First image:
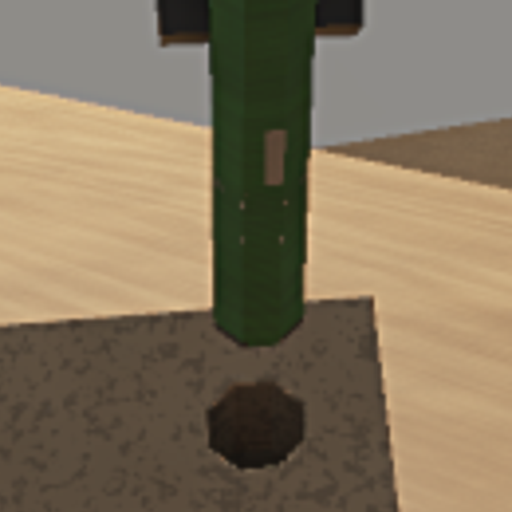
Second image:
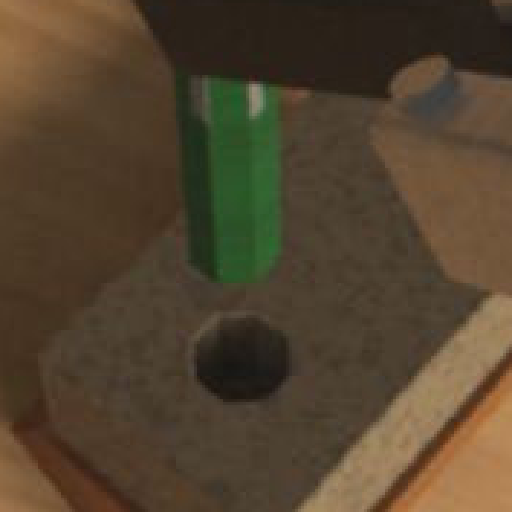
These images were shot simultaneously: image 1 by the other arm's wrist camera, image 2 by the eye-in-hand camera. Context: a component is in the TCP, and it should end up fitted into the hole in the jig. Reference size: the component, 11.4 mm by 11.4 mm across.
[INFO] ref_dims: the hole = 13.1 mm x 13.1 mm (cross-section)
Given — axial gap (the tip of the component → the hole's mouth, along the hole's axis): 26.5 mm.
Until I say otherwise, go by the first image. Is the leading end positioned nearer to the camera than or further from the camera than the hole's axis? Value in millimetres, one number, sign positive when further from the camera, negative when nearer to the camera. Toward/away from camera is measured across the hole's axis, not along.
-0.1
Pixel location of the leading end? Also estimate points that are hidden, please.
(258, 312)
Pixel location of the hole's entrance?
(256, 424)
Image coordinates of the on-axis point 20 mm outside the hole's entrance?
(257, 341)
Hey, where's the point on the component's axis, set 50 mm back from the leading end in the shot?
(261, 55)
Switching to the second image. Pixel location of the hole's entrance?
(240, 357)
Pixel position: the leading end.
(233, 248)
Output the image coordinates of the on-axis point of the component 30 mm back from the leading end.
(226, 100)
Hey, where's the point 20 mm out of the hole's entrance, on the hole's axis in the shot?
(235, 277)
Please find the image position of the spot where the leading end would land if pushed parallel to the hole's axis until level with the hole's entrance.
(240, 356)
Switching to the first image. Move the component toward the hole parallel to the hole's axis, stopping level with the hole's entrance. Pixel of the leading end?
(256, 424)
